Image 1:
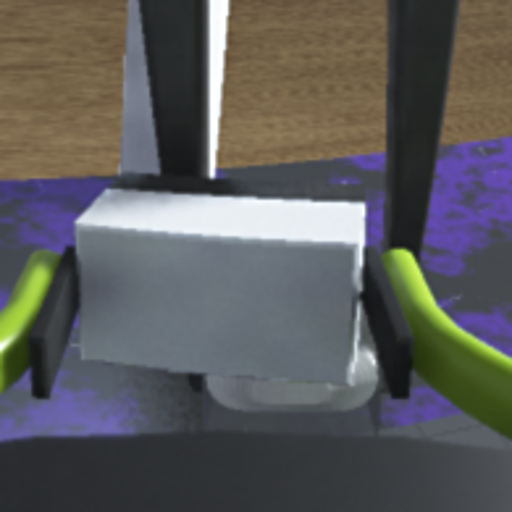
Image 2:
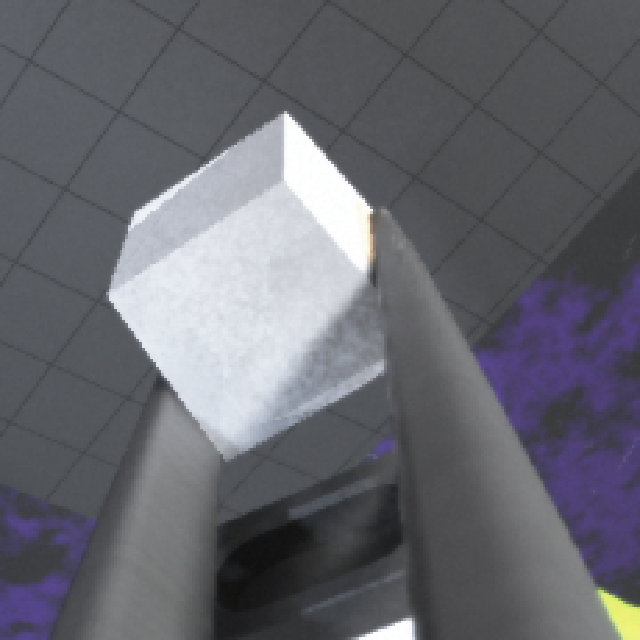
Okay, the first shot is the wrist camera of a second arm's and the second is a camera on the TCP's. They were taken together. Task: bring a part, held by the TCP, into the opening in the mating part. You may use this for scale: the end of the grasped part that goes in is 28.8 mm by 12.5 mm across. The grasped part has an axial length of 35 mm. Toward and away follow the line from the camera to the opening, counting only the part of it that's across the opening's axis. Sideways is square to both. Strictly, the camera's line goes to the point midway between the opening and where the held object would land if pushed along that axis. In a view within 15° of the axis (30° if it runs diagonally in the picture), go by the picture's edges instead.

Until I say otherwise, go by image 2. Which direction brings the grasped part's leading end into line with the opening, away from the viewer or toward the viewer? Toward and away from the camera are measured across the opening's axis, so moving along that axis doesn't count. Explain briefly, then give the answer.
Image 2: leading end at (348, 383), opening at (309, 543)
Image 1: leading end at (292, 391), opening at (242, 242)
Let g be the gap along the axis, d the offset away from image 2's camera, and s the offset to the right in image 2
s ≈ 16.4 mm
In image 2 it looks 14.7 mm out along the axis: 0.77 g + 0.64 d - 0.05 s = 14.7
In image 1 it looks -20.2 mm out along the axis: 0.41 g - 0.91 d + 0.04 s = -20.2
Solving: g = 0.8 mm, d = 23.3 mm
Final answer: toward

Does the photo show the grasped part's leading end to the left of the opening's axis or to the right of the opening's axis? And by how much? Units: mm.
right, 16.4 mm

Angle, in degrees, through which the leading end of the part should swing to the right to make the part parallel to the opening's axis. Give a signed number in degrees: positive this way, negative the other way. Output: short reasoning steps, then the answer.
Leading end at (348, 383)
30 mm back along its center line: (222, 225)
If it were straight, that would be at (243, 219)
The difference has a component of 19.5 px to the left
At about 7.69 px/mm, that's 19.5 / 7.69 = 2.5 mm
Its rear end leans asin(2.5 / 30) = 5° that way, so its leading end points to the right
Final answer: -5

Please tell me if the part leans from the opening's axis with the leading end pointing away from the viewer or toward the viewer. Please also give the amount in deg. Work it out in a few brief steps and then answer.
If it were straight, the part would be seen about 56° from end-on
It's seen about 61° from end-on
Its rear end leans 61 - 56 = 5° away from the viewer, so its leading end points toward the viewer
Final answer: toward, 5°

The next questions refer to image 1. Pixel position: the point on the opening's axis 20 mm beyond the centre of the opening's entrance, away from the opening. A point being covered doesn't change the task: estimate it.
(260, 199)

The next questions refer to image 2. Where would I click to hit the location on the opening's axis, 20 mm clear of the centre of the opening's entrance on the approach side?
(226, 436)

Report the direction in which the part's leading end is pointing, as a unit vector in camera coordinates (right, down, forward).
[0.57, 0.73, 0.38]

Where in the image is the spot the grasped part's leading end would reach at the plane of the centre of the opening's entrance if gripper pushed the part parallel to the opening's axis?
(350, 387)

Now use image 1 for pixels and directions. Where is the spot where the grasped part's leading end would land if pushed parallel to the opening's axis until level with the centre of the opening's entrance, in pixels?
(291, 393)

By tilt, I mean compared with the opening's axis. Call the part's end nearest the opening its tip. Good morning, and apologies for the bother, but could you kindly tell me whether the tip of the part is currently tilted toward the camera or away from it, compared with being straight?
Toward

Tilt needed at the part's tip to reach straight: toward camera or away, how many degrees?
Away, 5°
